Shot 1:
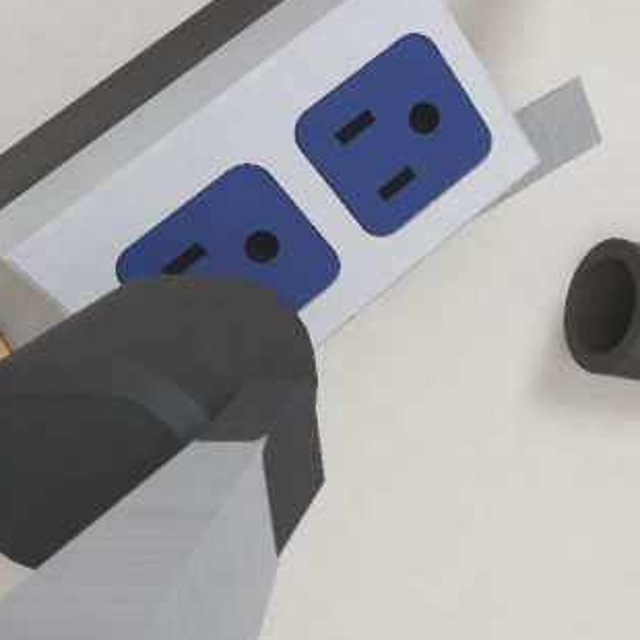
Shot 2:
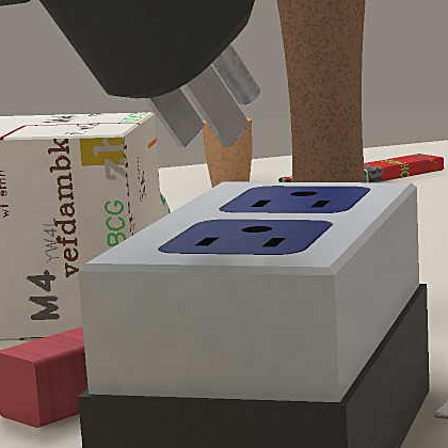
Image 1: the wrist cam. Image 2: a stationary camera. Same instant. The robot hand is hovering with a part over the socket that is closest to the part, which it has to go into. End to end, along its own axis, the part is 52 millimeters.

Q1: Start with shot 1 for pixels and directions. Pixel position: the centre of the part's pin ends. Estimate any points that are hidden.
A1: (250, 324)

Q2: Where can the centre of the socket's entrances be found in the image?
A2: (234, 268)

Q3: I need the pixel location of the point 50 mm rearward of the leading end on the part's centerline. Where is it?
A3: (87, 474)

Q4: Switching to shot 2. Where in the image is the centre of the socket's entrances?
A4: (248, 235)

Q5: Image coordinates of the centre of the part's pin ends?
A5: (231, 118)

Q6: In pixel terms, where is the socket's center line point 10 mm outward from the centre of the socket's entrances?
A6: (245, 183)

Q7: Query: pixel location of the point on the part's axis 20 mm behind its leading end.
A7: (171, 29)

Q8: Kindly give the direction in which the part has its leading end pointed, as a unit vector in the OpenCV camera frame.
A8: [0.45, 0.71, 0.55]

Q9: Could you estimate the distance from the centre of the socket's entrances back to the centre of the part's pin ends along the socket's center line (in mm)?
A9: 22.4 mm

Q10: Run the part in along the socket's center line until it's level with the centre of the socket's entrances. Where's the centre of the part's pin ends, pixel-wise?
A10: (238, 239)

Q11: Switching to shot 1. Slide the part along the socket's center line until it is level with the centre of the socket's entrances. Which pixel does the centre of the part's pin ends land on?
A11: (215, 278)

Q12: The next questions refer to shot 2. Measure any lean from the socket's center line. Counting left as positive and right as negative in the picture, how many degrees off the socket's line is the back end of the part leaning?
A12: 27.8°

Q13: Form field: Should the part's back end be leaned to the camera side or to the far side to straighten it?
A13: The back end should be leaned 19.5° to the far side.

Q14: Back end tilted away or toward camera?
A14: toward

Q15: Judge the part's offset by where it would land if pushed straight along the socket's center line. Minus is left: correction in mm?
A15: 1.8 mm

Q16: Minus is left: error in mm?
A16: -1.8 mm

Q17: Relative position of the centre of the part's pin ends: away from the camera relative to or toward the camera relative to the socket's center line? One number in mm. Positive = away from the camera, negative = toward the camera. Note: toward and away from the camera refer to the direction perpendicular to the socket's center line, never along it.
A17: -3.0

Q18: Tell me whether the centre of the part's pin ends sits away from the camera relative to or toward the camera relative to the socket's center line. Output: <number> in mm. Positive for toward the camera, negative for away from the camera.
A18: +3.0

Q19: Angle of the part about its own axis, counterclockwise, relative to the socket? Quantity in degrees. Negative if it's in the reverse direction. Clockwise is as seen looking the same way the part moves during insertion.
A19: -31.4
